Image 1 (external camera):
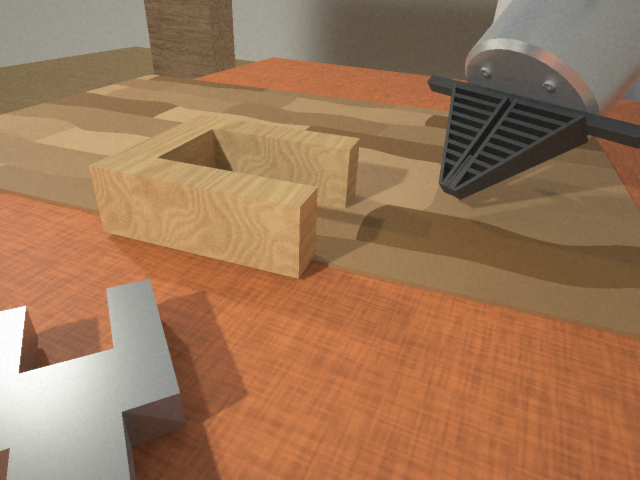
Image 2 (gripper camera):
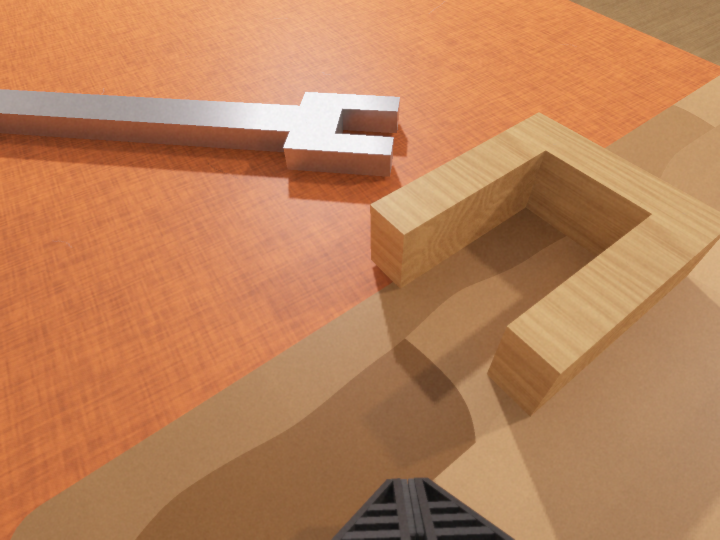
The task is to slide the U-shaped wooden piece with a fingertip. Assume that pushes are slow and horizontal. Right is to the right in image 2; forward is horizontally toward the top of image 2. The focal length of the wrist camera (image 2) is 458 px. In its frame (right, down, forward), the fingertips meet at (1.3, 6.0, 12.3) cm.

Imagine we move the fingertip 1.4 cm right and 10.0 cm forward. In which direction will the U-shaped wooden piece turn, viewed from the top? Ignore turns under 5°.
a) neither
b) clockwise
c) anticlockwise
b

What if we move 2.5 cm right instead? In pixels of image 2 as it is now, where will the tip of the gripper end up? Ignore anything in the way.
(499, 491)

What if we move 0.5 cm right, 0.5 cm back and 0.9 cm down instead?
(424, 518)

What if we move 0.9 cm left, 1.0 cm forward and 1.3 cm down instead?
(372, 466)
